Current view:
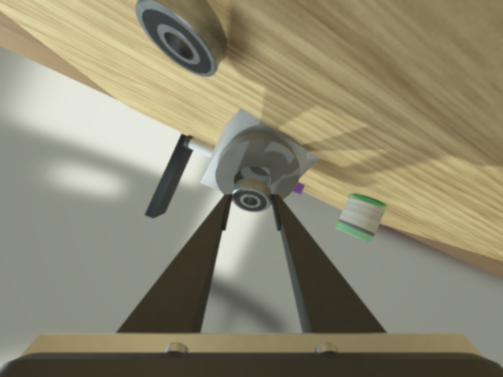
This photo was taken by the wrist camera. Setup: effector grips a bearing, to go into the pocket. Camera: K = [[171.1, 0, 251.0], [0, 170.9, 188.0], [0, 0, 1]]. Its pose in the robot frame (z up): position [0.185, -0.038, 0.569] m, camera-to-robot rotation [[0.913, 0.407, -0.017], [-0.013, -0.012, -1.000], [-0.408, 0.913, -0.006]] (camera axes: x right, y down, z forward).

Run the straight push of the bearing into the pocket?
Not yet. Tilt the bearing's back end 12 degrees right and 6 degrees to the near side, pivoting on its leading end. Then slide it straight in.
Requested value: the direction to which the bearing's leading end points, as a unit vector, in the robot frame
[-0.15, -0.65, -0.75]
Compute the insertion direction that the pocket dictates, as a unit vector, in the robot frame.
[-0.31, -0.74, -0.60]
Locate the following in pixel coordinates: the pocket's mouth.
(252, 181)
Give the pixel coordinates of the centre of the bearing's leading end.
(252, 191)
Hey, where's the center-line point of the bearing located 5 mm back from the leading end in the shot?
(251, 196)
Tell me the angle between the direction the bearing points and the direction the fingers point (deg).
25
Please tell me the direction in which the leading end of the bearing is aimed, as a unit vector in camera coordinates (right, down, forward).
[0.18, -0.74, 0.65]
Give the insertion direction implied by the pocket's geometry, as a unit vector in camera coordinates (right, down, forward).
[-0.02, -0.67, 0.75]
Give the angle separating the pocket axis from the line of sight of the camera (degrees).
39
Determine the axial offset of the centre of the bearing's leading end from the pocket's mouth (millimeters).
12
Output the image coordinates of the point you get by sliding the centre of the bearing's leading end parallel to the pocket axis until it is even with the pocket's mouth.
(252, 181)
